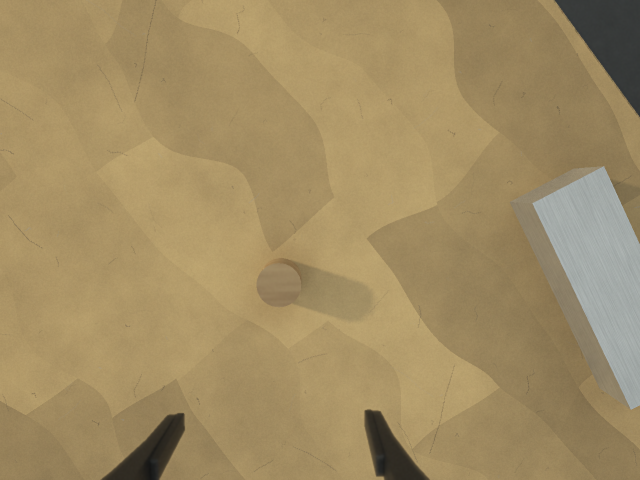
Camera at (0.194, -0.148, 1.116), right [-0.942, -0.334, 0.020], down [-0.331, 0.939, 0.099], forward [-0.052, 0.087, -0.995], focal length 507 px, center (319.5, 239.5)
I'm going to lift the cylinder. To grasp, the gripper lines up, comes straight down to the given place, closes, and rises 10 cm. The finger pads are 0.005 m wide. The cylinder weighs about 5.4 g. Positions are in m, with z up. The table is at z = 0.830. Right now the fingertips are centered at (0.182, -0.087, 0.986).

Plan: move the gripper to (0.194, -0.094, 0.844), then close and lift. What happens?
It's held firmly, and lifts cleanly.

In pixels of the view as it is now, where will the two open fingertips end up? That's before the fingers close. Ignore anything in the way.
(233, 283) and (321, 282)

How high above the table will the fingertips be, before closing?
0.014 m
